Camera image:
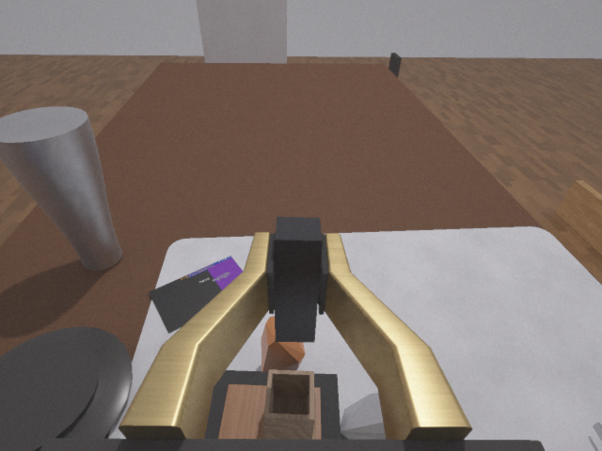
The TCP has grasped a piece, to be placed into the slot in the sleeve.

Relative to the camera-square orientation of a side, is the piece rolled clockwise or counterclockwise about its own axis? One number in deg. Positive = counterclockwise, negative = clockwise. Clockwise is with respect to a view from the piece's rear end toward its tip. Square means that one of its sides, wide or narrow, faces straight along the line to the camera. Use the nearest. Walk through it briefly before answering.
Across its tip, its midline runs from [276, 327] to [313, 327]
Square to the camera, that would run from [276, 326] to [313, 328]
So it's rolled about 1° counterclockwise
Answer: 1
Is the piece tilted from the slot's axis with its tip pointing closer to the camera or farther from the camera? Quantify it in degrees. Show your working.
Tip at [294, 327]
50 mm back along its center line: [298, 232]
If it were straight, that would be at [296, 245]
The difference has a component of 14.9 px farther from the camera
At about 1.83 px/mm, that's 14.9 / 1.83 = 8.1 mm
Its rear end leans asin(8.1 / 50) = 9° that way, so its tip points closer to the camera
Answer: Closer, 9°
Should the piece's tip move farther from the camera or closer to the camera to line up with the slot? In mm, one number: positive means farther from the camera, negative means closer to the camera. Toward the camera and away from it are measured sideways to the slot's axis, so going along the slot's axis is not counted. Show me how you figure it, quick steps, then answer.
Tip at [294, 327], slot at [290, 393]
Gap along the axis ≈ 39.2 mm
Pushed straight in, it lands at [293, 371]
Its miss has a component of 22.2 px farther from the camera
Scale that way ≈ 1.95 px/mm
Offset = 22.2 / 1.95 = 11.4 mm
Answer: -11.4
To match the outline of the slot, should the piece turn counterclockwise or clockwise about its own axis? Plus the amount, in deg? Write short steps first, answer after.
Across its tip, its midline runs from [276, 327] to [313, 327]
Matched to the slot, that would run from [276, 326] to [313, 328]
So it's rolled about 2° counterclockwise
Answer: Clockwise, 2°
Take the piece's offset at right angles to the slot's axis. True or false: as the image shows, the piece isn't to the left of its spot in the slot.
True
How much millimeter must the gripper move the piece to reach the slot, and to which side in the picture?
1.7 mm to the left
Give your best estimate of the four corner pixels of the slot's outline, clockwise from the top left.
[272, 373], [309, 374], [309, 414], [268, 413]
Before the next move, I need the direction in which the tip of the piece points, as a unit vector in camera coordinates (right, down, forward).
[-0.03, 0.86, 0.50]
